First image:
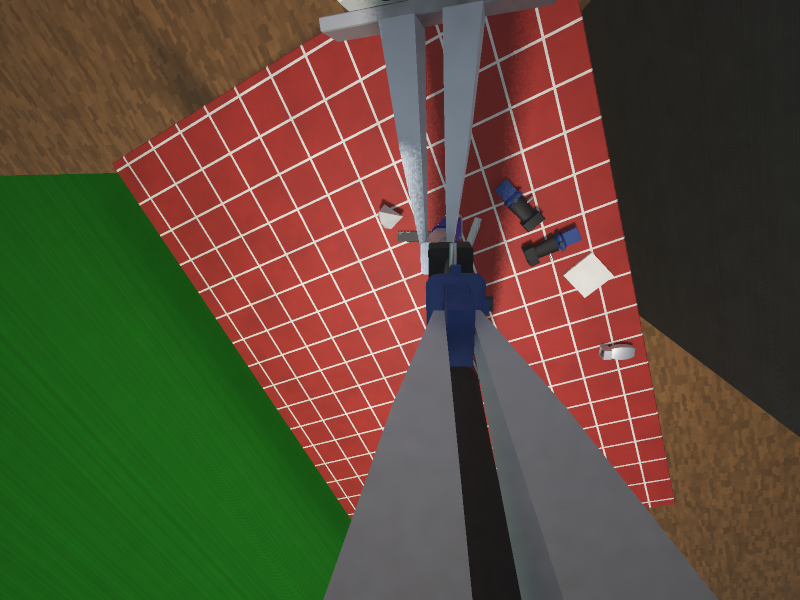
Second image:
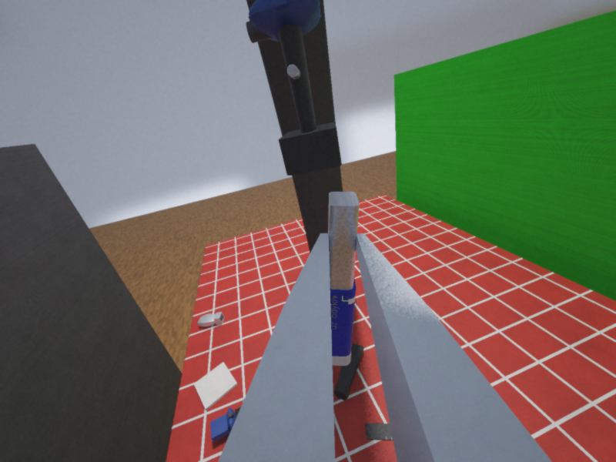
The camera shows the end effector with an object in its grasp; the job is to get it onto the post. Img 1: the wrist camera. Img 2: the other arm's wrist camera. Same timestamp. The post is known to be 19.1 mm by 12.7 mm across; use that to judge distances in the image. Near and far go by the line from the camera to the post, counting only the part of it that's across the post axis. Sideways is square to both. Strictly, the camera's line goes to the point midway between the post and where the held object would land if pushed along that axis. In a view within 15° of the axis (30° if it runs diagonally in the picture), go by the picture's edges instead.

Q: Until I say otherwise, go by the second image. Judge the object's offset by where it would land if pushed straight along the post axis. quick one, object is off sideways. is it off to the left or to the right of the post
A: to the left
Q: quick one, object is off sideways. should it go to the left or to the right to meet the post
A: to the right
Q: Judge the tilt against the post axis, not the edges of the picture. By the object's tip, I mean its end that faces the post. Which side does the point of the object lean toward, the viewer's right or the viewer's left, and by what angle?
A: The viewer's right, 10°
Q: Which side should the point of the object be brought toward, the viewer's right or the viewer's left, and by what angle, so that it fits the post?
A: The viewer's left, 10°
